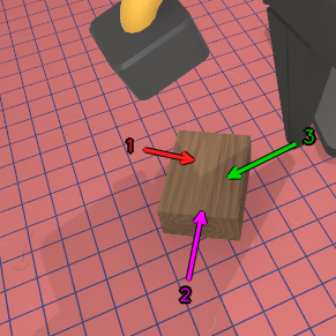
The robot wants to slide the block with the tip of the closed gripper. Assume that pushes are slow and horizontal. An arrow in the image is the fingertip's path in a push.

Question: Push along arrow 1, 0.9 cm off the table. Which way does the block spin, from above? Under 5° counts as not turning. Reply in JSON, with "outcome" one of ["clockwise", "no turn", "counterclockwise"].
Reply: {"outcome": "clockwise"}

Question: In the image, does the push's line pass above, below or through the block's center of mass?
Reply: Above it

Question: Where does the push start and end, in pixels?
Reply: From (145, 149) to (191, 159)
